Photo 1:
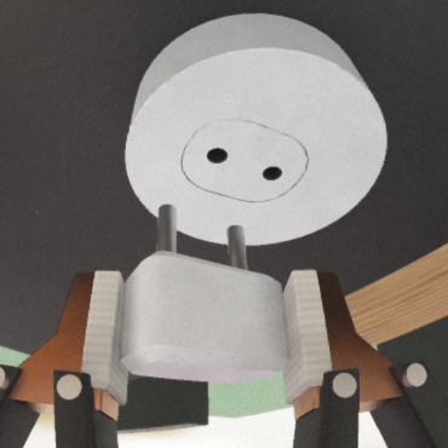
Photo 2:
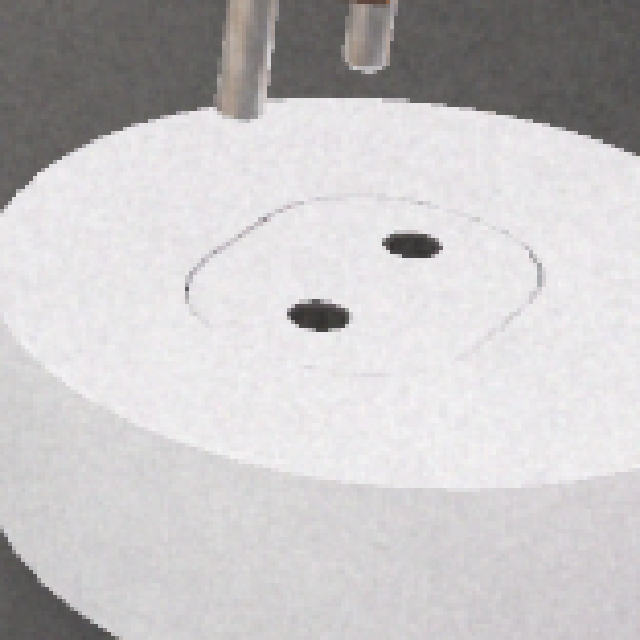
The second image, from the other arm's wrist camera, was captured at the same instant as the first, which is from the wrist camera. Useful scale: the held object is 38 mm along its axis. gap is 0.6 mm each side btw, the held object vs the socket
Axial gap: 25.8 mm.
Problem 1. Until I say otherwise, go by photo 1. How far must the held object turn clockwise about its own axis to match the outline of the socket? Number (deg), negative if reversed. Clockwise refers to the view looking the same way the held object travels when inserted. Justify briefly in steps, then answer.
Across its leading end, its midline runs from (159,205) to (241,230)
Matched to the socket, that would run from (157,208) to (244,227)
So it's rolled about 6° clockwise
Answer: -6
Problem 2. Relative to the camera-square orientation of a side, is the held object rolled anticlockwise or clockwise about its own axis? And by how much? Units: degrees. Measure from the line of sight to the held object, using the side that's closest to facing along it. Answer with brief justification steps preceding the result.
Across its leading end, its midline runs from (159,205) to (241,230)
Square to the camera, that would run from (155,220) to (249,217)
So it's rolled about 30° clockwise
Answer: 30° clockwise
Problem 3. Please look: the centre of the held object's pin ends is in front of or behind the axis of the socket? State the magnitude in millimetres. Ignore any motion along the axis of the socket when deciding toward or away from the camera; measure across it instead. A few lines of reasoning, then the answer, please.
Photo 1: leading end at (202,218), socket at (245,164)
Photo 2: leading end at (303,88), socket at (367,279)
Let g be the gap along the axis, d the offset away from photo 1's camera, and s the offset to the right in photo 1
s ≈ -12.6 mm
In photo 1 it looks 11.8 mm out along the axis: 0.69 g + 0.72 d + 0.06 s = 11.8
In photo 2 it looks -7.3 mm across the axis (right is positive): 1.0 d - 0.01 s = -7.3
Solving: g = 25.9 mm, d = -7.4 mm
Answer: 7.4 mm in front
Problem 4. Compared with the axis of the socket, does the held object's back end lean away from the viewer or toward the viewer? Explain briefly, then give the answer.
If it were straight, the held object would be seen about 52° from end-on
It's seen about 55° from end-on
Its back end leans 55 - 52 = 3° away from the viewer, so its leading end points toward the viewer
Answer: away
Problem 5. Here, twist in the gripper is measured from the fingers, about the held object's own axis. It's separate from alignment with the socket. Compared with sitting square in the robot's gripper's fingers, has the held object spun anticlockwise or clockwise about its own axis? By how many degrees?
29° clockwise
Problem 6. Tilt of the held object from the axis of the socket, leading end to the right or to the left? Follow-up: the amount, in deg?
1° left
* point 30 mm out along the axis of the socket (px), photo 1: (254,246)
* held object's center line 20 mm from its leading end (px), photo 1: (205,293)
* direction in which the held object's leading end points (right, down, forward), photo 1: [-0.02, -0.83, 0.56]
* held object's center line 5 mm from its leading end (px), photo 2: (310,37)
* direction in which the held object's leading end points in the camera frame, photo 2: [-0.13, 0.88, 0.46]
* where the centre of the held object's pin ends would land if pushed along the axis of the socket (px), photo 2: (285,334)
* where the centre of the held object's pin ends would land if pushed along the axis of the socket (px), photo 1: (202,149)
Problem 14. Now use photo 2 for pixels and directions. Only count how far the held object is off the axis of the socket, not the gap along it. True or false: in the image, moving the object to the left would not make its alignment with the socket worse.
False
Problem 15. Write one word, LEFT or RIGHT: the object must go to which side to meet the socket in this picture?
RIGHT
